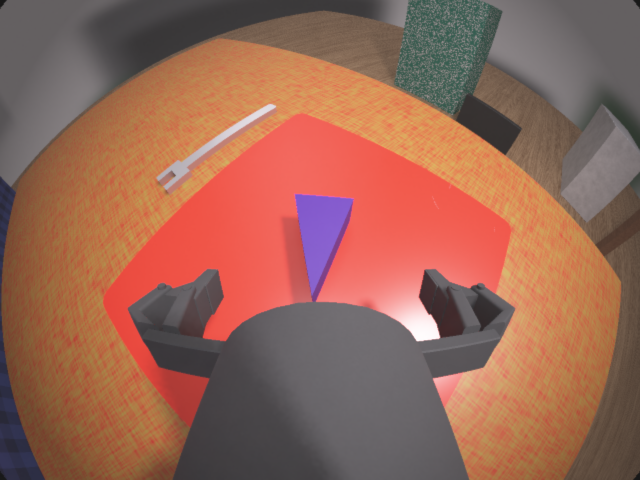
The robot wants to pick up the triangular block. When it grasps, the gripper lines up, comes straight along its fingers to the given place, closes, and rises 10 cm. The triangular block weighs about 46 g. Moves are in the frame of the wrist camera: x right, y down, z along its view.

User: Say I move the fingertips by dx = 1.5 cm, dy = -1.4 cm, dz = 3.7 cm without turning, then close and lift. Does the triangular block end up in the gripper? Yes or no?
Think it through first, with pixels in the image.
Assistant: Open fingertips: [263, 253] and [420, 253]
Their height above the table: 2.5 cm
Way in: clear.
The fingers overlap it by 1.9 cm from their tips.
Width at the pads: 1.8 cm
Once gripped, the pads press on it about 20° from head-on.
Weight: about 46 g
Center of mass: [320, 235]
The pads can hold that.
Answer: Yes
